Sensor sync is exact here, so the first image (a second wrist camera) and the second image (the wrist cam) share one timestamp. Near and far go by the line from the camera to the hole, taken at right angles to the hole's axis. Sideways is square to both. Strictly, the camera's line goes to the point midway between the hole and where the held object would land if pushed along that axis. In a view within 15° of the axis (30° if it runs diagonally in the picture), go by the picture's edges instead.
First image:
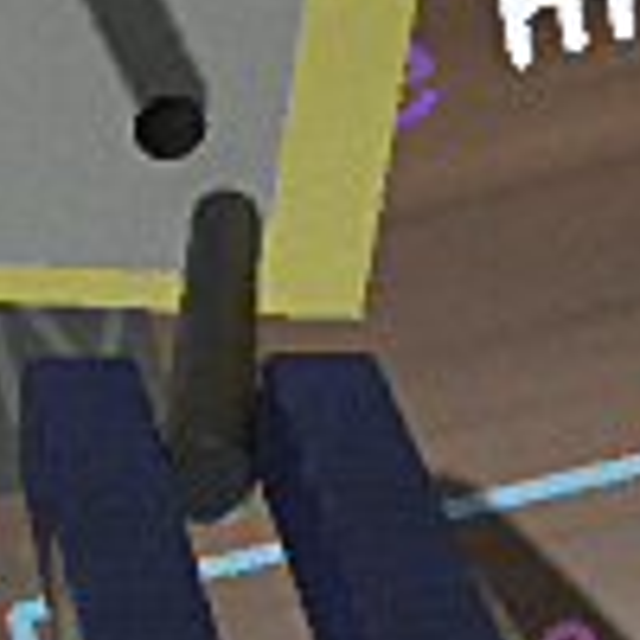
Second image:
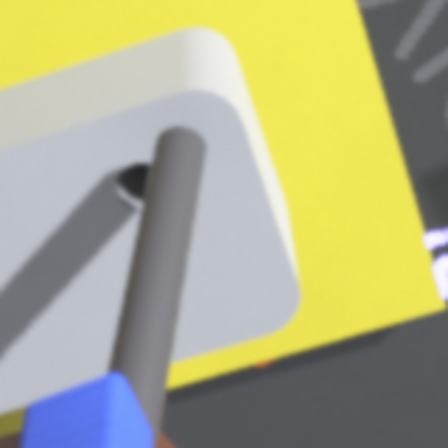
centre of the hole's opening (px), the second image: [141, 186]
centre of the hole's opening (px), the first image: [169, 128]
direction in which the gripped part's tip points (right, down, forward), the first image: [0.21, -0.20, 0.96]
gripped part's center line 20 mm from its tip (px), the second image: [155, 283]
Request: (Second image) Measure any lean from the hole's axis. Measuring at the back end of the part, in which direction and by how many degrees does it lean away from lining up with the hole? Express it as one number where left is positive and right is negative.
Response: +7°
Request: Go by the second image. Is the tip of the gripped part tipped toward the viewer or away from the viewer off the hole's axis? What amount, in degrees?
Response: 16° toward
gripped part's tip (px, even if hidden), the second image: [181, 144]
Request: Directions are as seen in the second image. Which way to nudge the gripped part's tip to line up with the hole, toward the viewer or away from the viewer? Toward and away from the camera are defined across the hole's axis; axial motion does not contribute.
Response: away
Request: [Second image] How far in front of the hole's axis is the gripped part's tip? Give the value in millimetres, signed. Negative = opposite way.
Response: 5.9
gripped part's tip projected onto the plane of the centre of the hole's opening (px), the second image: [181, 132]
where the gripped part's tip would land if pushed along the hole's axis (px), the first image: [218, 200]
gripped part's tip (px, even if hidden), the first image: [226, 221]
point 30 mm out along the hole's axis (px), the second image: [135, 329]
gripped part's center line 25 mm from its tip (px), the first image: [218, 321]
